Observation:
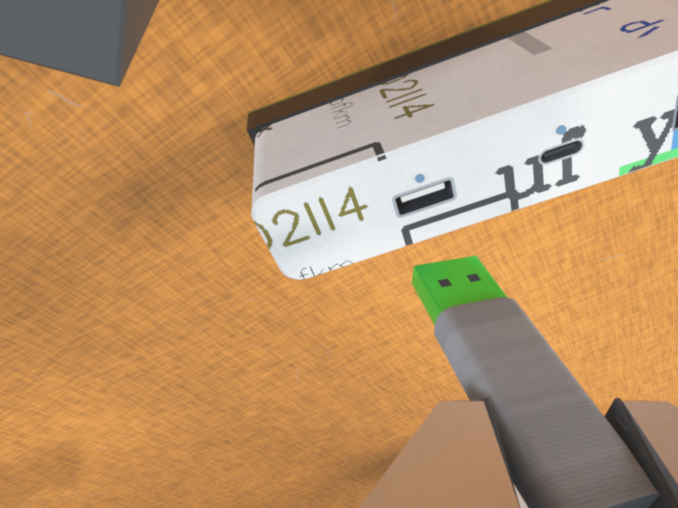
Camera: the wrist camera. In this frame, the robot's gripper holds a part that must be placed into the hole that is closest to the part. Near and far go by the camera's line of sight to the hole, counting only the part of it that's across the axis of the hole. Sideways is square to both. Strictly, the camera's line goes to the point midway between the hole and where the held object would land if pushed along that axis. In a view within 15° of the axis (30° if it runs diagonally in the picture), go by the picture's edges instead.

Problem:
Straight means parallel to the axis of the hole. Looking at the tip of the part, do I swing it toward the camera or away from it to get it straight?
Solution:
Away
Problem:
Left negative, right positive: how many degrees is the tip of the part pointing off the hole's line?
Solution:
-6°
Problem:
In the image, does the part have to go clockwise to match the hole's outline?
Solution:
No.
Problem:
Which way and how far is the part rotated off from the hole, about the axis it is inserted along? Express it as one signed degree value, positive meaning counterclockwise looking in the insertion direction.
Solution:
-18°
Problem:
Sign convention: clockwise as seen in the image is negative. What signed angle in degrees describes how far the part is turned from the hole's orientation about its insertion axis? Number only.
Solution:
-18
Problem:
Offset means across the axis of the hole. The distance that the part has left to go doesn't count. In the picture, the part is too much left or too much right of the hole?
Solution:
Too much left
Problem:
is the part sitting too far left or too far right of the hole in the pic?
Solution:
too far left
